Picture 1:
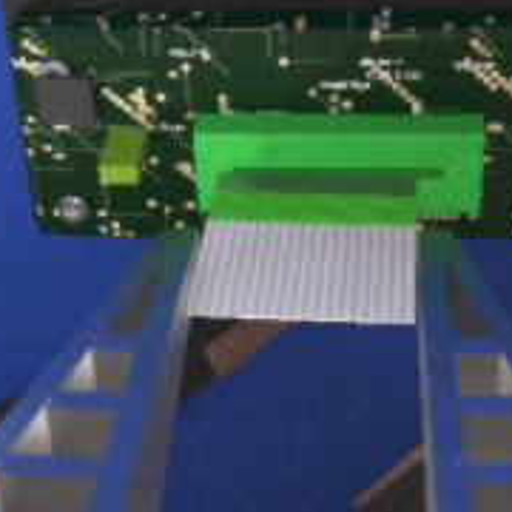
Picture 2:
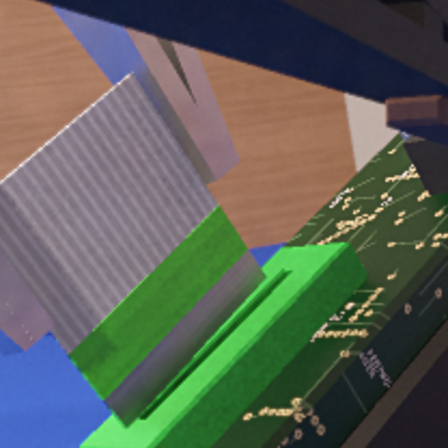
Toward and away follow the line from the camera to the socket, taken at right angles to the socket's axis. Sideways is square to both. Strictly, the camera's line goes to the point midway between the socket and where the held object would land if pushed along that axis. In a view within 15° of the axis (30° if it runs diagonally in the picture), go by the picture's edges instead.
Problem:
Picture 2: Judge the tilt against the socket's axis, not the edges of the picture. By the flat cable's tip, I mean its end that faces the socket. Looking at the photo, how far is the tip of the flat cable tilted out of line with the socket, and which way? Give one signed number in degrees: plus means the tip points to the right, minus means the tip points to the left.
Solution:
2°

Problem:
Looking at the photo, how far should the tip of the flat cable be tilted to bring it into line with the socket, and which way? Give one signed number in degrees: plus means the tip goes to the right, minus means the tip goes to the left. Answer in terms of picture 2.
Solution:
-2°

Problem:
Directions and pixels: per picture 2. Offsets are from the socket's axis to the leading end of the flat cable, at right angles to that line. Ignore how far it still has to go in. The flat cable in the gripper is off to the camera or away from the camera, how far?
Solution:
To the camera, 1 mm.

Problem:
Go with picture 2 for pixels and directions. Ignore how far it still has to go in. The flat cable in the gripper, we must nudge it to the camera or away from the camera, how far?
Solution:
Away from the camera, 1 mm.

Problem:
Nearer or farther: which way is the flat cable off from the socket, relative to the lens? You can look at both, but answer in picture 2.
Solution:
Nearer

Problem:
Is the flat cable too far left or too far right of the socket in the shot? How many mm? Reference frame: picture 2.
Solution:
Left, 2 mm
